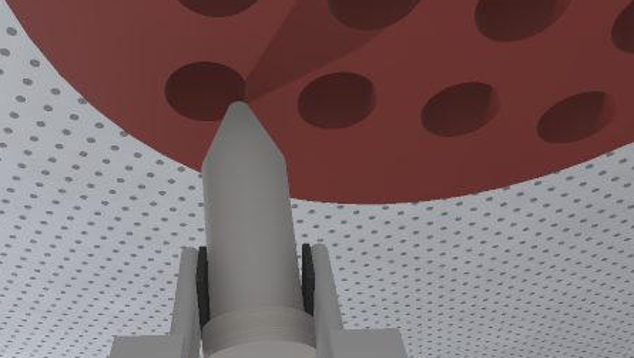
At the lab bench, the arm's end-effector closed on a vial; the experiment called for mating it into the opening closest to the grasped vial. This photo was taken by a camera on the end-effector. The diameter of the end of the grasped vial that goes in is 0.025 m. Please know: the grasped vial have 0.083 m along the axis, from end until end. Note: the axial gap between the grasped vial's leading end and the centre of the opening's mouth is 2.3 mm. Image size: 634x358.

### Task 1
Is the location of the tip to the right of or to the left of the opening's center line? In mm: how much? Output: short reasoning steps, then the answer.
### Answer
Tip at [238, 108], opening at [206, 93]
Gap along the axis ≈ 2.3 mm
Pushed straight in, it lands at [238, 102]
Its miss has a component of 31.5 px to the right
Scale that way ≈ 3.23 px/mm
Offset = 31.5 / 3.23 = 9.8 mm
Final answer: 9.8 mm right
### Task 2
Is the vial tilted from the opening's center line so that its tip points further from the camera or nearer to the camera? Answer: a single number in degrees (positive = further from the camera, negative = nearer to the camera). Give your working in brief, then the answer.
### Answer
Tip at [238, 108]
50 mm back along its center line: [251, 248]
If it were straight, that would be at [243, 246]
The difference has a component of 2.2 px further from the camera
At about 1.82 px/mm, that's 2.2 / 1.82 = 1.2 mm
Its back end leans asin(1.2 / 50) = 1° that way, so its tip points nearer to the camera
Final answer: -1
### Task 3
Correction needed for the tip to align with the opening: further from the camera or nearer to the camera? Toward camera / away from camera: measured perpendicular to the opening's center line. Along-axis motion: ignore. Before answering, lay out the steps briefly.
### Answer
Tip at [238, 108], opening at [206, 93]
Gap along the axis ≈ 2.3 mm
Pushed straight in, it lands at [238, 102]
Its miss has a component of 9.5 px further from the camera
Scale that way ≈ 2.3 px/mm
Offset = 9.5 / 2.3 = 4.1 mm
Final answer: nearer
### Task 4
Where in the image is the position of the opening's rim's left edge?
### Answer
[164, 93]
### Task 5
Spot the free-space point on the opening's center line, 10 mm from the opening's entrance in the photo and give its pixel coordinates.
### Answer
[206, 118]
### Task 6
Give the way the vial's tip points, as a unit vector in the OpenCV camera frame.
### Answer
[-0.09, -0.90, 0.43]
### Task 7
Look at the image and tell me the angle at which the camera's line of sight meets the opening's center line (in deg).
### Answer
46
